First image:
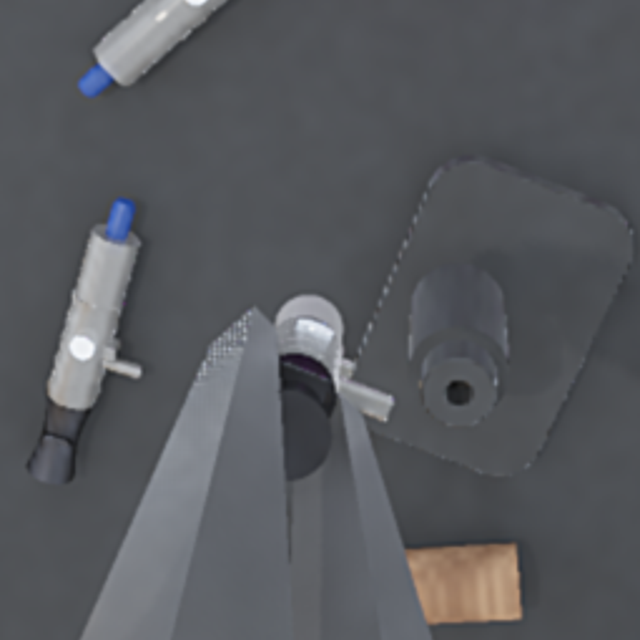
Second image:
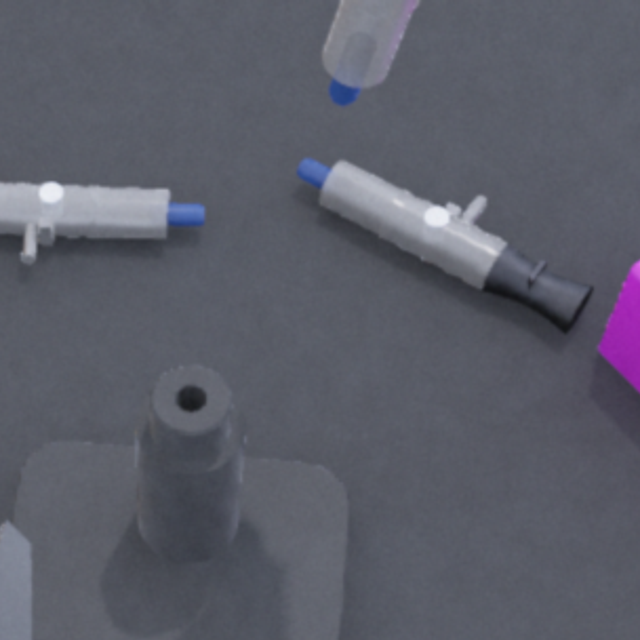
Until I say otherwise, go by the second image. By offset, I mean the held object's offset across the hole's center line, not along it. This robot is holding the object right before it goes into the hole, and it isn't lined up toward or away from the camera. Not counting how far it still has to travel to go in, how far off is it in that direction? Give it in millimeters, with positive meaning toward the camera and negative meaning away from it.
-24.9 mm
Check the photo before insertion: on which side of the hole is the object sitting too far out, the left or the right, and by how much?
The right, 15.4 mm
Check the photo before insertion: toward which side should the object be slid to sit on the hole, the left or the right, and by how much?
The left, 15.4 mm
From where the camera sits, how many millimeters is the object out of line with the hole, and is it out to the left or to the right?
15.4 mm, to the right
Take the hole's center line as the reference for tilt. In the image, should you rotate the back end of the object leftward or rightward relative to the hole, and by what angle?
Leftward, 10°
